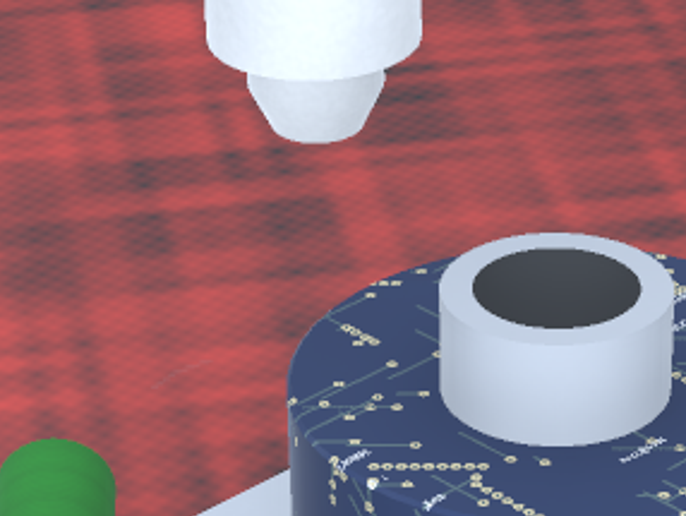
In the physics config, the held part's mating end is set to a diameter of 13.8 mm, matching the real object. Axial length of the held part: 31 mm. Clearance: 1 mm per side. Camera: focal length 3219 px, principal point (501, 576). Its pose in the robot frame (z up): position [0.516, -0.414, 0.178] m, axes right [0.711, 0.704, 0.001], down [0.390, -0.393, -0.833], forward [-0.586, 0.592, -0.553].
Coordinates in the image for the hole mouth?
(556, 287)
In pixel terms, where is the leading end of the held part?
(317, 123)
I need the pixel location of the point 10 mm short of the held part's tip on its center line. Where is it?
(314, 31)
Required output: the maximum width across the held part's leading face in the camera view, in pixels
91 px
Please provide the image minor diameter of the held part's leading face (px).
39 px
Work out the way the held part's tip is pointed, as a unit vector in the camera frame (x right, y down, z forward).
[0.00, 0.83, 0.55]
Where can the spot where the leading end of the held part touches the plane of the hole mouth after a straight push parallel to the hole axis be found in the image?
(317, 124)
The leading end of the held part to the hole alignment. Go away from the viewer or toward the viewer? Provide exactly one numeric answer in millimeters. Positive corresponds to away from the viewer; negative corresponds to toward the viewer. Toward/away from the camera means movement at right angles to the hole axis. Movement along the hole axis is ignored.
-35.1
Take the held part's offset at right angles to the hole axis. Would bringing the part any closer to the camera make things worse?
No
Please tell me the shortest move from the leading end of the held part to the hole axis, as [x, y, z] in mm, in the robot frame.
[41.2, -7.8, 0.0]
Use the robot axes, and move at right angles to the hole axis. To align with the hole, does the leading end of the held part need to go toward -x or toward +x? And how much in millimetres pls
+x, 41.2 mm
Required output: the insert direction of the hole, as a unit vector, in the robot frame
[0.00, 0.00, -1.00]
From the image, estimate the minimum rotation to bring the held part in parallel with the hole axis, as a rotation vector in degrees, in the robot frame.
[0, 0, 0]
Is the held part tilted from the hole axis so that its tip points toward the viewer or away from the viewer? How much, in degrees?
0 deg
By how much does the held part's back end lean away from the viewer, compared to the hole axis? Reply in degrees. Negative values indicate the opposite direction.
0
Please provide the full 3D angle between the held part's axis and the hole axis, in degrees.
0 deg
